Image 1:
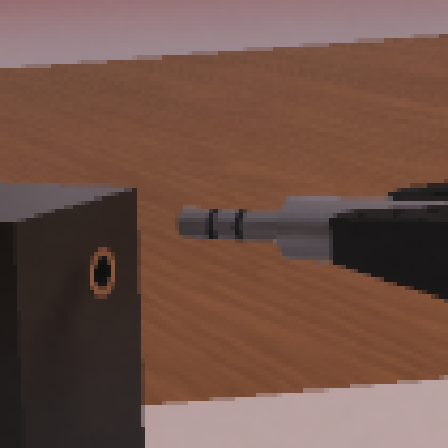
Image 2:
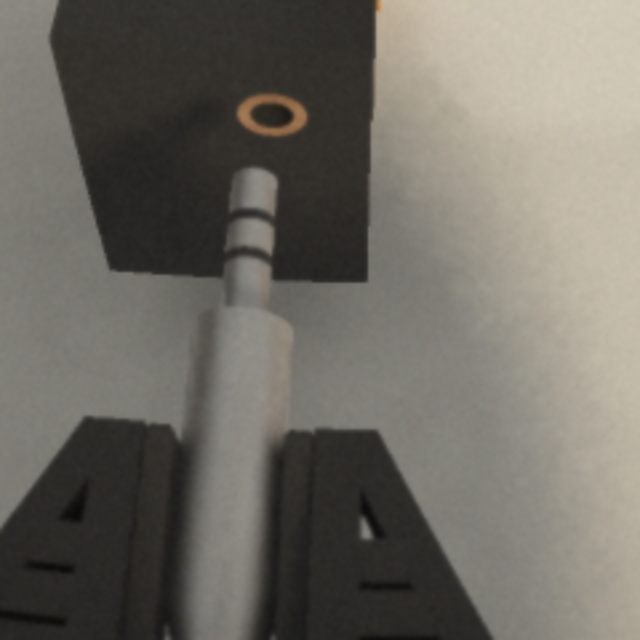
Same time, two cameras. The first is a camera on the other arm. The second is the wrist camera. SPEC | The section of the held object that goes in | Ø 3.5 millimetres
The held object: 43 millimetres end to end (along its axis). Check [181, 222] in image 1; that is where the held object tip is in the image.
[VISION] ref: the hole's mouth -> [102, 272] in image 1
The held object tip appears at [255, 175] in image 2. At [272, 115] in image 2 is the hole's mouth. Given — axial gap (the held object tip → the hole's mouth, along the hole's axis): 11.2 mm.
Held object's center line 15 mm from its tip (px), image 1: [299, 228]
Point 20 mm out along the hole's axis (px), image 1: [251, 283]
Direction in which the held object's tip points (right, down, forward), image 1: [-0.78, -0.08, 0.63]
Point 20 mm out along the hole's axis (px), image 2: [257, 311]
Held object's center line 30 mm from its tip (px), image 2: [227, 532]
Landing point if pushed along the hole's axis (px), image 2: [264, 67]
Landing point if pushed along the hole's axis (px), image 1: [98, 217]
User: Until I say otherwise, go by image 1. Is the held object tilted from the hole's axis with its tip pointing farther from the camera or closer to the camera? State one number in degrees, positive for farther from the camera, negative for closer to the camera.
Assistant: 0
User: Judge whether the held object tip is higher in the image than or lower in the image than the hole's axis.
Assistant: Higher
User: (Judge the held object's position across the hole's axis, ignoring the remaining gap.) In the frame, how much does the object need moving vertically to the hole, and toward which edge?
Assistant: 6.6 mm, toward the bottom edge
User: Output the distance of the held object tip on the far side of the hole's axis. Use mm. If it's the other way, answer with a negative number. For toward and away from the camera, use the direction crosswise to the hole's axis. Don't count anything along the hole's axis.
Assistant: -1.7
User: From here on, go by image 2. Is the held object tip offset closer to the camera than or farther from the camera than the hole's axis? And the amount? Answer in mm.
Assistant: Closer, 6.7 mm
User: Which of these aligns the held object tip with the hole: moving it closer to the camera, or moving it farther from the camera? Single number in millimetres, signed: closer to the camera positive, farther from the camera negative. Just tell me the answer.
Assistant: -6.7
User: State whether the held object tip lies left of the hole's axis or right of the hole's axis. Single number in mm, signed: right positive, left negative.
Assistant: -1.0
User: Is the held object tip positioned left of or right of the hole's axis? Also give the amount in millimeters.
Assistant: Left, 1.0 mm
